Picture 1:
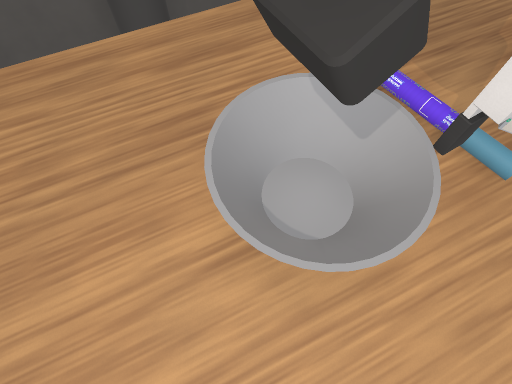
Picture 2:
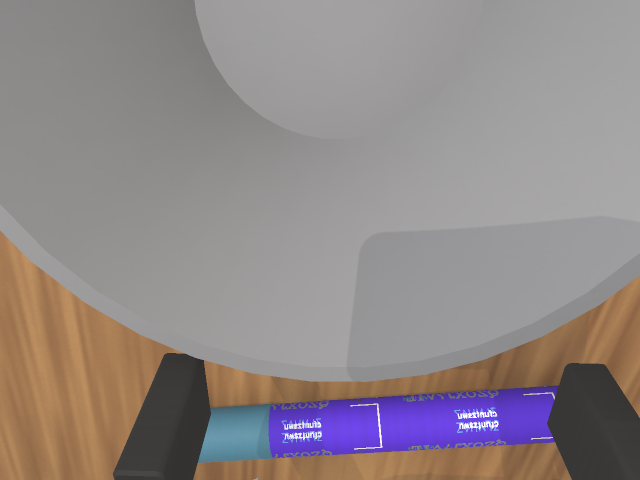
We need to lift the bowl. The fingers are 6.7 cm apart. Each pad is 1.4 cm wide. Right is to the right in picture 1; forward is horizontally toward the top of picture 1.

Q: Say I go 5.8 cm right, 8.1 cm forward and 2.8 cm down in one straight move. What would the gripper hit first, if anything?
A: Nothing
